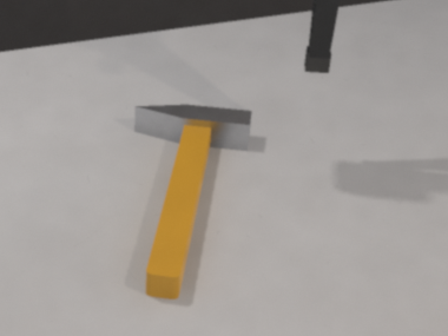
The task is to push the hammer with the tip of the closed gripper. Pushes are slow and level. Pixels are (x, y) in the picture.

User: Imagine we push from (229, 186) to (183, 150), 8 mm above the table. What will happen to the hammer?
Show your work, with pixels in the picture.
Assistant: In the picture, it goes mostly left.
The center of mass is at (200, 134).
The push's line passes below the center of mass.
Pushing left, below the center of mass, turns it clockwise.
Answer: It slides, and turns clockwise by about 35° (seen from above).
